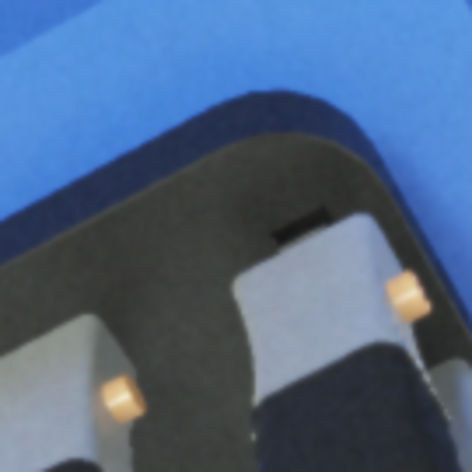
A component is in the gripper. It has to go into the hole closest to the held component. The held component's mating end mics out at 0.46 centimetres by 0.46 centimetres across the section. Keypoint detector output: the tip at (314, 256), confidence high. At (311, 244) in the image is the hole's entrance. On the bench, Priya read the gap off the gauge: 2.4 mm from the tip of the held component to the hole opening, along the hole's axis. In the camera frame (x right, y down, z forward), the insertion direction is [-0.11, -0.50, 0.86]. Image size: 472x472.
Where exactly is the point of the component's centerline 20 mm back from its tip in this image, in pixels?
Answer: (336, 358)

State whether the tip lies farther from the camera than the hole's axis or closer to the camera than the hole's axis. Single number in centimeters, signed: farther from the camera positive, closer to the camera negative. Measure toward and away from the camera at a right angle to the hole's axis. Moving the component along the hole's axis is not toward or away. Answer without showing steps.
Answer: 0.0

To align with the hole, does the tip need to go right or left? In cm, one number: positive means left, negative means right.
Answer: 0.0

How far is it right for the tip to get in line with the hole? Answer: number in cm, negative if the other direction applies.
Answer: 0.0

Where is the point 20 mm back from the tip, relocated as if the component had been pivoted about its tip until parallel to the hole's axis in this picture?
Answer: (339, 367)

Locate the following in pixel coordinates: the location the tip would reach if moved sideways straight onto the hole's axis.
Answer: (314, 256)

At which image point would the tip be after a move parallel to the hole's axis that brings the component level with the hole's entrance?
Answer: (311, 244)

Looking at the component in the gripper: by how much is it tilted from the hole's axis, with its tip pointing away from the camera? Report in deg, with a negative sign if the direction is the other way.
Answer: 2.5

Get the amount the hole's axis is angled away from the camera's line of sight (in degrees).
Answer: 26.8

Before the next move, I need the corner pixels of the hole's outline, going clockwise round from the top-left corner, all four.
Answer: (271, 234), (323, 206), (351, 253), (299, 280)
